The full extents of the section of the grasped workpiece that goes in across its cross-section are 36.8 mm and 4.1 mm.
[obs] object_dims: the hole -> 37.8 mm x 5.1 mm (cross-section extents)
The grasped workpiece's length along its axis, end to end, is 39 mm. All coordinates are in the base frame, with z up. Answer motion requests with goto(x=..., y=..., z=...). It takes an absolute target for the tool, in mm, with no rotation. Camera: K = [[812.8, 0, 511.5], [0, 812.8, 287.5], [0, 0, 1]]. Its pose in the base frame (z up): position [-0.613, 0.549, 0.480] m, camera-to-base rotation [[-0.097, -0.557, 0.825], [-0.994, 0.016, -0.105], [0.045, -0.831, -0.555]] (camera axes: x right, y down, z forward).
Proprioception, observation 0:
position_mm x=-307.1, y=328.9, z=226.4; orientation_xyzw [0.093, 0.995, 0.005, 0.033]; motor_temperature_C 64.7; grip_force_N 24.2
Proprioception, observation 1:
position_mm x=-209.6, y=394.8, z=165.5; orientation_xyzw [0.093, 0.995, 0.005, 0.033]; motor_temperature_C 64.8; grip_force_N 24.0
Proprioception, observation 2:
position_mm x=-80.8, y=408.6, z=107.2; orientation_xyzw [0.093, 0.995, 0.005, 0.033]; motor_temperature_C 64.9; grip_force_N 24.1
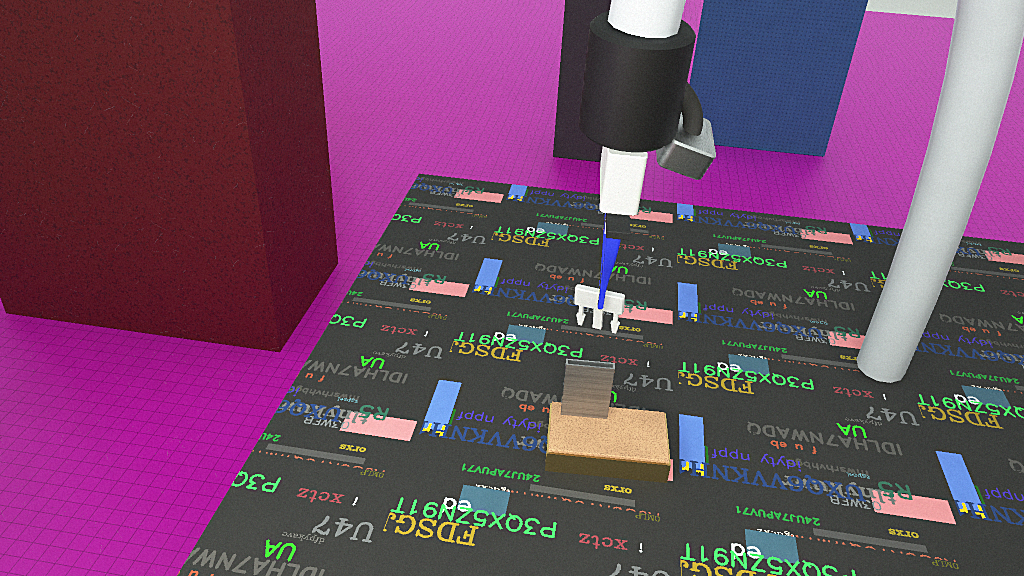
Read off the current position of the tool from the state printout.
x=-80.8, y=408.6, z=107.2
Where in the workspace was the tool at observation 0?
x=-307.1, y=328.9, z=226.4
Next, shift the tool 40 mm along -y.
goto(x=-80.8, y=368.6, z=107.2)
